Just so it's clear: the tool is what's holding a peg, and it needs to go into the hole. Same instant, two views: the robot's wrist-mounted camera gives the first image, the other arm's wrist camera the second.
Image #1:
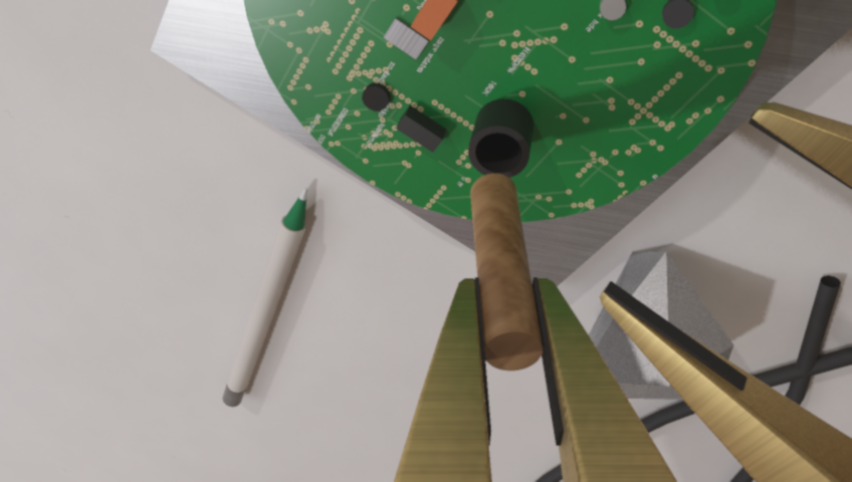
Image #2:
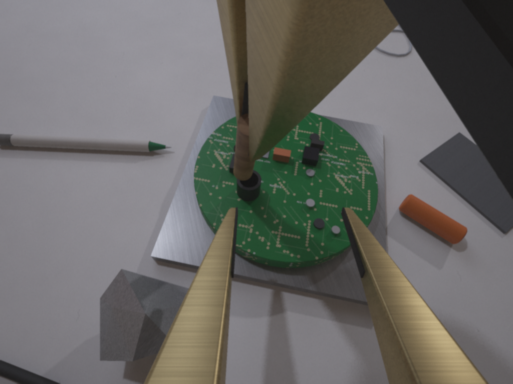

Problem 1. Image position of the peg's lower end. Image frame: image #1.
(493, 192)
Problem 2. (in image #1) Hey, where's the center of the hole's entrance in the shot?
(498, 153)
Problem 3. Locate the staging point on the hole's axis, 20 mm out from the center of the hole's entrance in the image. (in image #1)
(488, 204)
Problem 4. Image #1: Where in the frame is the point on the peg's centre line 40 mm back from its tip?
(509, 325)
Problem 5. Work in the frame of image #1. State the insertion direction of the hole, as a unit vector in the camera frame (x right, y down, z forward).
[0.19, -0.62, 0.76]
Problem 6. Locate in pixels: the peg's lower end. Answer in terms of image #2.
(242, 171)
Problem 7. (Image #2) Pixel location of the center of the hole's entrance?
(249, 179)
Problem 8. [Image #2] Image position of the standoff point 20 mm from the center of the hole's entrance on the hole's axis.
(250, 158)
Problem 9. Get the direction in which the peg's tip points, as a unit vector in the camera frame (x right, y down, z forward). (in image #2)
[-0.10, 0.34, 0.94]
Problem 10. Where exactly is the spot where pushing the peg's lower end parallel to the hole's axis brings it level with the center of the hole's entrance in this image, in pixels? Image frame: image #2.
(242, 181)
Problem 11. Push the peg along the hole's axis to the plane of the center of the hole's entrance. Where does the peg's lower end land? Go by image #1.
(498, 167)
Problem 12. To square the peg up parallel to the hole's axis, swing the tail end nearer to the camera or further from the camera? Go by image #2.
Further
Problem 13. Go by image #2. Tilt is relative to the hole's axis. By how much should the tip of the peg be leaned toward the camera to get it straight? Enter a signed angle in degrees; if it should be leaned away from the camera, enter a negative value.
10°
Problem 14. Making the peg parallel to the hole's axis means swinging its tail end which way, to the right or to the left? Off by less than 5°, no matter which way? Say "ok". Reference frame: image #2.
ok
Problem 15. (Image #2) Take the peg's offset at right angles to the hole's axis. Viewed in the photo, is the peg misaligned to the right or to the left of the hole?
Left
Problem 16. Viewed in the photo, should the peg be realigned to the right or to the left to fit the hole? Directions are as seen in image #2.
Right
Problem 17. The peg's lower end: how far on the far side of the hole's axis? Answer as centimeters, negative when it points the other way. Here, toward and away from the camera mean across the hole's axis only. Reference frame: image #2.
-0.2
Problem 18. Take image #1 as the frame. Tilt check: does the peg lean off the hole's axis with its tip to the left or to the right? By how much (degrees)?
Left, 11°
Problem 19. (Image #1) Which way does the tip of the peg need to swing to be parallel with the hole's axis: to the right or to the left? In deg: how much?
Right, 11°
